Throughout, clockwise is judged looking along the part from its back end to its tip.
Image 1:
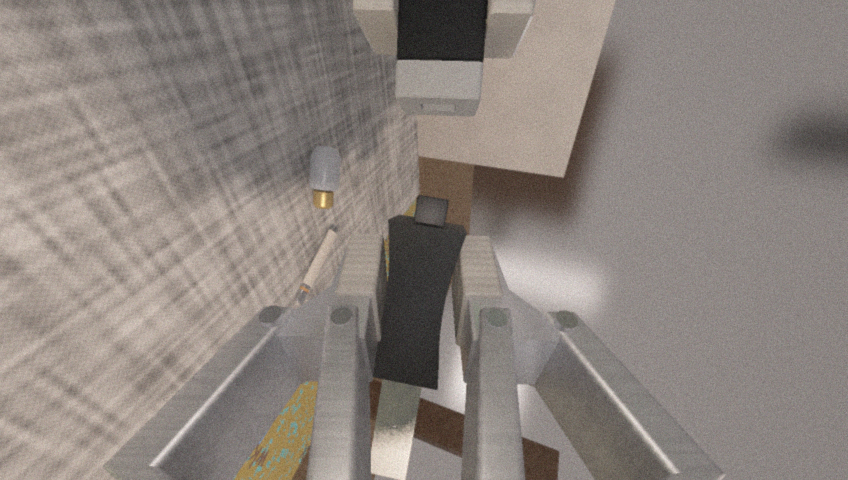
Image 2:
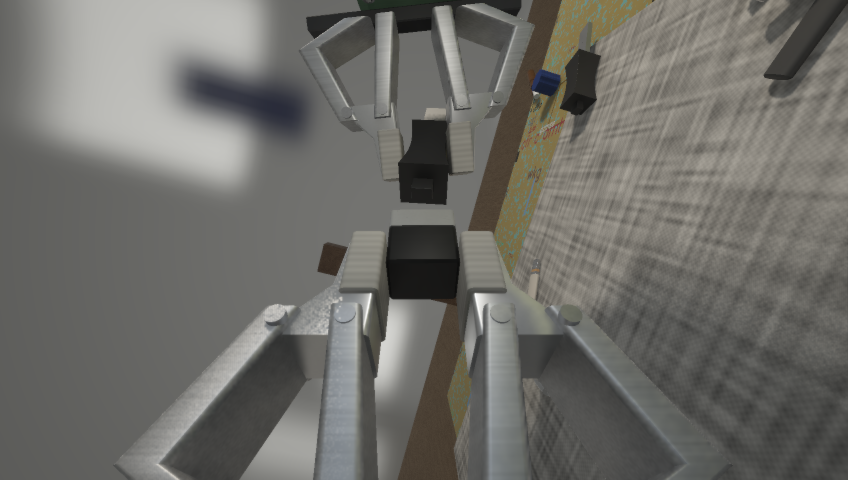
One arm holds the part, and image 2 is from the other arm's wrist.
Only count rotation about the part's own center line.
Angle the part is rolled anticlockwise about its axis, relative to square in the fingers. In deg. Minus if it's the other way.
+4.8
